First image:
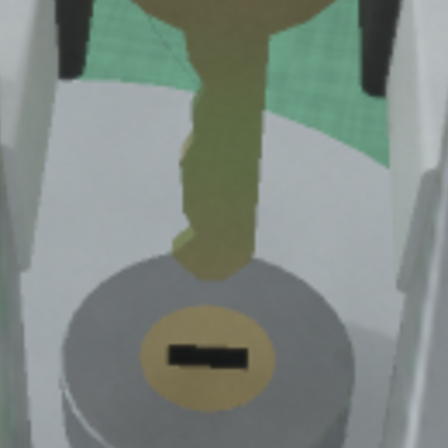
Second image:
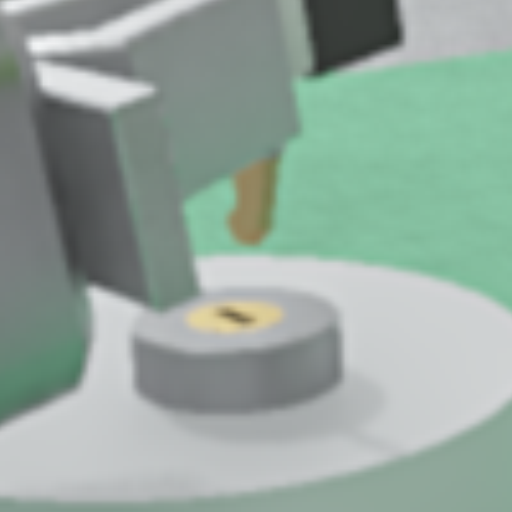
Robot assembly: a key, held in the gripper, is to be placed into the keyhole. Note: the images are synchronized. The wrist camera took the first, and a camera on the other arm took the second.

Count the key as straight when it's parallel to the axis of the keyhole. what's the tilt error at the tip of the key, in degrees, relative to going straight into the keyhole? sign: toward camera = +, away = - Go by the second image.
+6°
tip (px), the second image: [246, 244]
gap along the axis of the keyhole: 10.5 mm
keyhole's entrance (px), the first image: [207, 357]
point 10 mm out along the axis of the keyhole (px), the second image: [230, 251]
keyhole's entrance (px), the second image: [234, 316]

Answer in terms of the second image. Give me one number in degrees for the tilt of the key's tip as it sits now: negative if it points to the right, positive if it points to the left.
+9°

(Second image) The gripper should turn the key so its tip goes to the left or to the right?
So the tip goes to the right.
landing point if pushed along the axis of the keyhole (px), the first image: [208, 336]
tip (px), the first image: [211, 273]
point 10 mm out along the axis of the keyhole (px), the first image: [210, 297]
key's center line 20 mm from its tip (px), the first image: [220, 107]

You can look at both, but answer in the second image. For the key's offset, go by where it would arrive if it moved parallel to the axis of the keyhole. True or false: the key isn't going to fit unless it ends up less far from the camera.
True
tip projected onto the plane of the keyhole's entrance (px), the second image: [250, 312]

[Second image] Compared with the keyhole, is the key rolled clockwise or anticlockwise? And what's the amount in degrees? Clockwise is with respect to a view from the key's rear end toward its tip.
0°
